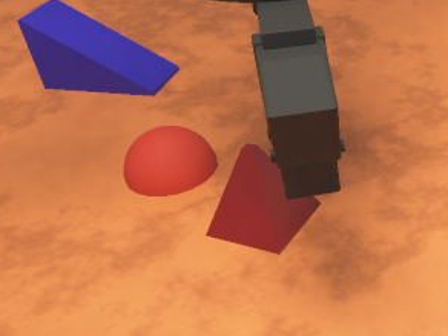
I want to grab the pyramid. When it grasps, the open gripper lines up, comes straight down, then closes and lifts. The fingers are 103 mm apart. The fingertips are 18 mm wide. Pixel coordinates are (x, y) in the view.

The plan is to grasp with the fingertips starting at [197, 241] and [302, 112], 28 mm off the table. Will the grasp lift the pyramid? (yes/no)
yes
